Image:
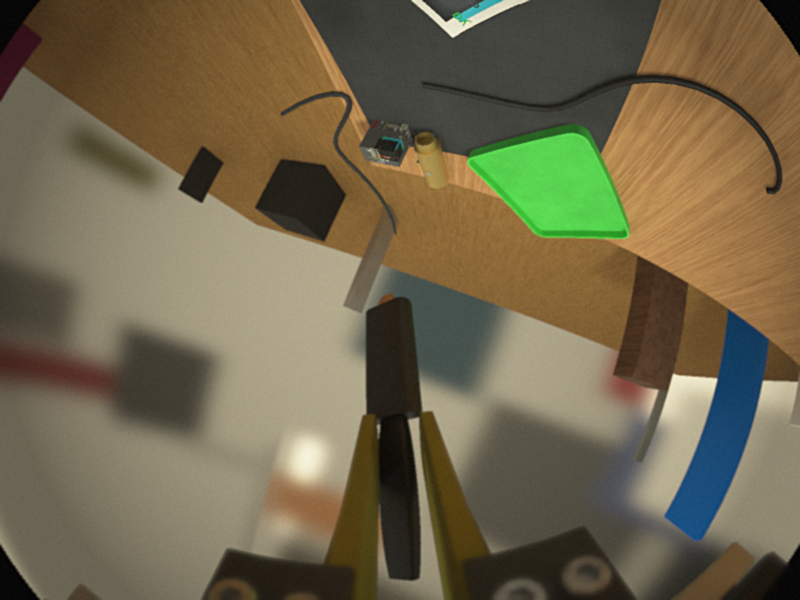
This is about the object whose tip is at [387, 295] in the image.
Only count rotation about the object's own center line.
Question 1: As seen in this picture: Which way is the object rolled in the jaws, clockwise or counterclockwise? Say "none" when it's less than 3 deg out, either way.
counterclockwise

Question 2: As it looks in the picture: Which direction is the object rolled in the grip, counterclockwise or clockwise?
counterclockwise

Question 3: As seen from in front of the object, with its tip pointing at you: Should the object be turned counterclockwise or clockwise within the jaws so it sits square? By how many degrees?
counterclockwise, 30.7 deg

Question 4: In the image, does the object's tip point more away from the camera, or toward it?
away

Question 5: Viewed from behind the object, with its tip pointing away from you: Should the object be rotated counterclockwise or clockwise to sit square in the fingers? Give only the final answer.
clockwise
